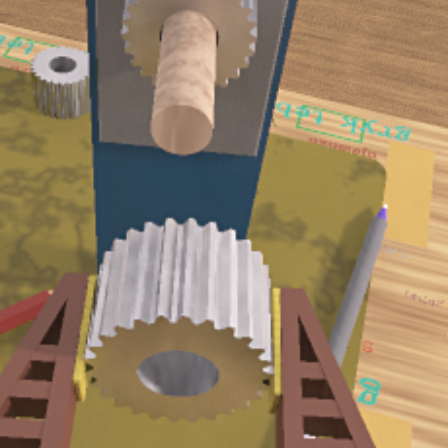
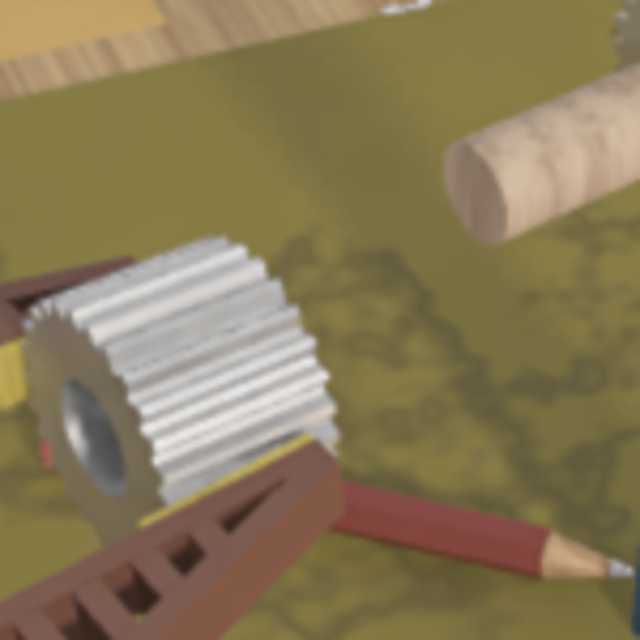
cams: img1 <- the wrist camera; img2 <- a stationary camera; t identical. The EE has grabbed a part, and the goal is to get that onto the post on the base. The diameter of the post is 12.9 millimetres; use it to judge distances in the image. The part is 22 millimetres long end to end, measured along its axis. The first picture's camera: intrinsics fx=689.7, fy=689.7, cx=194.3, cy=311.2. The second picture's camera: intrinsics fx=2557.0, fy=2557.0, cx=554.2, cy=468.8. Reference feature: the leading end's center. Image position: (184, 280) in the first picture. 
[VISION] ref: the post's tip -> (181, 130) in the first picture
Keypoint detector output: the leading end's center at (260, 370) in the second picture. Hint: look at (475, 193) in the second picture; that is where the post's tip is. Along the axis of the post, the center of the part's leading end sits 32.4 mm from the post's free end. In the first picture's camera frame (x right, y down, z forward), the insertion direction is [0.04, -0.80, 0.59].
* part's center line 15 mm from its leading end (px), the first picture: (180, 343)
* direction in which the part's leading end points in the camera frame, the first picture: [0.04, -0.77, 0.63]
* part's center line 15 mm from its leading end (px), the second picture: (145, 418)
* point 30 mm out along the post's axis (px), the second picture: (260, 289)
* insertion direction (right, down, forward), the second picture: [0.79, -0.41, 0.46]
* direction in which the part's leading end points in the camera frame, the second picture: [0.79, -0.37, 0.49]
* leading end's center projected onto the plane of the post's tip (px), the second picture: (488, 265)
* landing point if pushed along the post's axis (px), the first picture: (192, 164)

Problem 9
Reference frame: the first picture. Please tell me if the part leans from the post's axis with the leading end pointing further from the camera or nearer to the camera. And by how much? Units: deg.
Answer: 3° further

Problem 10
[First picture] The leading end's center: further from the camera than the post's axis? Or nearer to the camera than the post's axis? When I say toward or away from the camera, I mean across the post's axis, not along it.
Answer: further

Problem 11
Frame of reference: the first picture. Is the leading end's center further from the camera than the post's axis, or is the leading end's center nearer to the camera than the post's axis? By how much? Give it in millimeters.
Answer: 9.0 mm further

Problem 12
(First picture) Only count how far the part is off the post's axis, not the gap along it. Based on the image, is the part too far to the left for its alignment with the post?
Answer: No

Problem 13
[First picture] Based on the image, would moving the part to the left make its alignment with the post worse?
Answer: No

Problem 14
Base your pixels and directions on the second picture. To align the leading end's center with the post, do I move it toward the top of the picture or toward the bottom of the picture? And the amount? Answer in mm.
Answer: 8.3 mm up

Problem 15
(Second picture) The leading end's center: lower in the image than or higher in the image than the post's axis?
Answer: lower
